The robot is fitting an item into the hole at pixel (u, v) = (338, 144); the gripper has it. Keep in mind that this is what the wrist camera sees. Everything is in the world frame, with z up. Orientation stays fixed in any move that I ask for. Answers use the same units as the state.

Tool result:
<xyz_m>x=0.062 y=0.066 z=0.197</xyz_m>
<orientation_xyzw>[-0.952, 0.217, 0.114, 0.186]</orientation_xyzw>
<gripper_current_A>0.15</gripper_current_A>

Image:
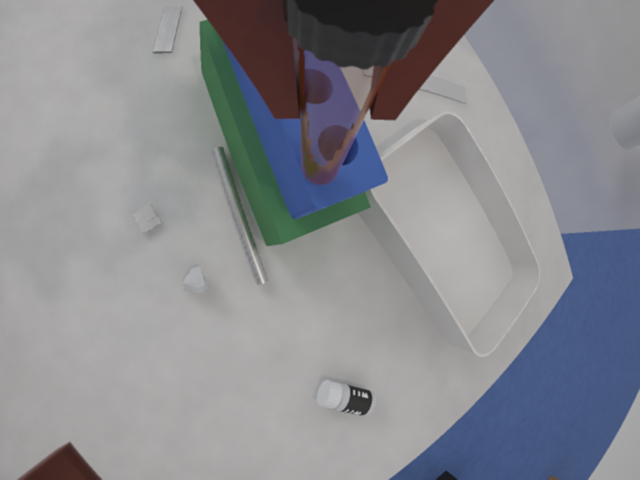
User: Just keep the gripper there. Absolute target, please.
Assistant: x=0.062 y=0.066 z=0.197

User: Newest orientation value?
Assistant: [-0.952, 0.217, 0.114, 0.186]
